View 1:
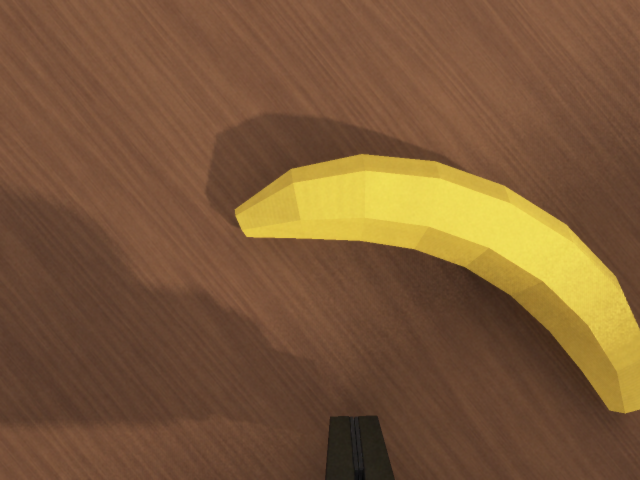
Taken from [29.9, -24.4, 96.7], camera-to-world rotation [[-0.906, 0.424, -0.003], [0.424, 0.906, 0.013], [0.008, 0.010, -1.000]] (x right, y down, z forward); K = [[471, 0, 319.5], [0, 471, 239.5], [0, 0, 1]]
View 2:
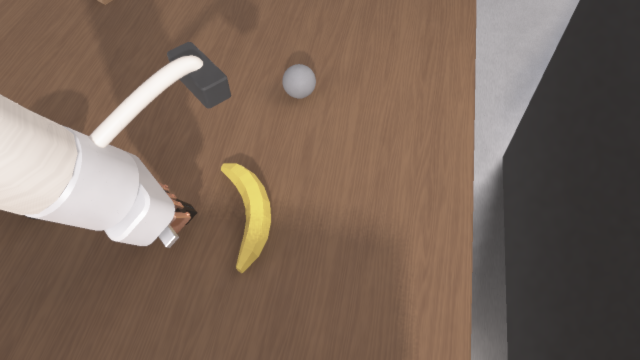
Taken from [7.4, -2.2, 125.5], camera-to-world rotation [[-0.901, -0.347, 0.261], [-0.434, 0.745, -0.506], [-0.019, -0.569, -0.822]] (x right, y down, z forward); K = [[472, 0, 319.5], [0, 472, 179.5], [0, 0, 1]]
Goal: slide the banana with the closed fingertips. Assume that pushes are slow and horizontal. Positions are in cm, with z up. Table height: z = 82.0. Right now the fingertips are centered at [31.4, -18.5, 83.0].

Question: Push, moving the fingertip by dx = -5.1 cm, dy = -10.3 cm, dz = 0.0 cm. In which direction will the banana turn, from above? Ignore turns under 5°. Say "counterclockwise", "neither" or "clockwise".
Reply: clockwise

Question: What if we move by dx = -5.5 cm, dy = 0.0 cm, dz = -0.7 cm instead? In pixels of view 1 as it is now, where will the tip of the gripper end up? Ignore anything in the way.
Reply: [511, 352]
